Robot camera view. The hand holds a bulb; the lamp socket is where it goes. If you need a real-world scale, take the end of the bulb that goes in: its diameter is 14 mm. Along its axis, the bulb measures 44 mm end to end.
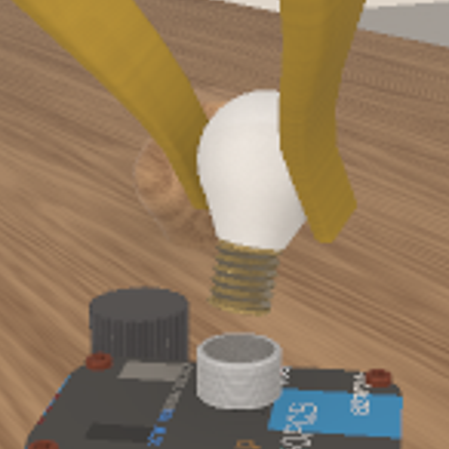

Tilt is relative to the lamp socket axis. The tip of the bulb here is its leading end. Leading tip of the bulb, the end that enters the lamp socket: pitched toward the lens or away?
Toward the lens
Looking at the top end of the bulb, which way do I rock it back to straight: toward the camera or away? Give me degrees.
Toward the camera, 10.0°
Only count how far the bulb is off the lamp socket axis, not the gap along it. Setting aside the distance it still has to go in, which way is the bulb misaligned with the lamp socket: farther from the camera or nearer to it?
Nearer
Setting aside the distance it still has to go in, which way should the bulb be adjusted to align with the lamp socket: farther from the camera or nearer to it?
Farther
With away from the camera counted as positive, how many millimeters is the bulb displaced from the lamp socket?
-6 mm
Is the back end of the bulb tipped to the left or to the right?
right
